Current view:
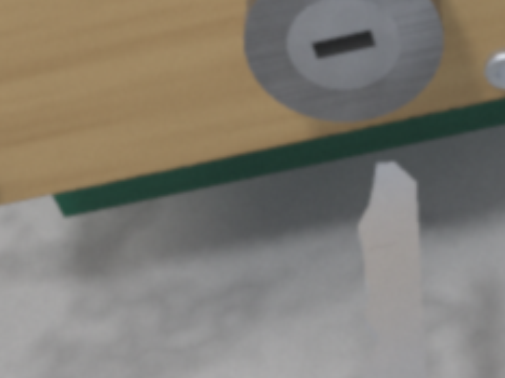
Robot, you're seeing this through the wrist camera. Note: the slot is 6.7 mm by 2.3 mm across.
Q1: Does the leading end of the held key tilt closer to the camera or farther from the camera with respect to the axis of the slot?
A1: Closer

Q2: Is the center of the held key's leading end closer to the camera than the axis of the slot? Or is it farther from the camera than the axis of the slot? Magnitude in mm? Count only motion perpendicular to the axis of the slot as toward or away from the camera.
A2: Farther, 10.7 mm

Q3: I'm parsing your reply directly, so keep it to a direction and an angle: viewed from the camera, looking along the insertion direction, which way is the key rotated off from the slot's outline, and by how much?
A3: clockwise 13°

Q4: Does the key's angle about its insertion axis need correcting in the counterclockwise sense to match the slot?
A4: Yes.

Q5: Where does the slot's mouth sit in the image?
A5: (343, 44)

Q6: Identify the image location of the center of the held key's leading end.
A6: (385, 168)

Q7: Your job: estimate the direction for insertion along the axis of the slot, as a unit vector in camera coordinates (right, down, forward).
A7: [-0.02, -0.68, 0.74]

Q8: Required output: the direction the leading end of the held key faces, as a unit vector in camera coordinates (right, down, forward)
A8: [-0.03, -0.75, 0.67]

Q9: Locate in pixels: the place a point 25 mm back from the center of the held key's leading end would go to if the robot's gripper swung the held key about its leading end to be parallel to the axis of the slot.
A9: (391, 337)

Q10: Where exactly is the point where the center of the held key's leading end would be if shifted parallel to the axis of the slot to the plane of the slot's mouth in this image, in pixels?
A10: (384, 120)

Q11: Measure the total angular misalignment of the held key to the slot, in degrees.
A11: 6°
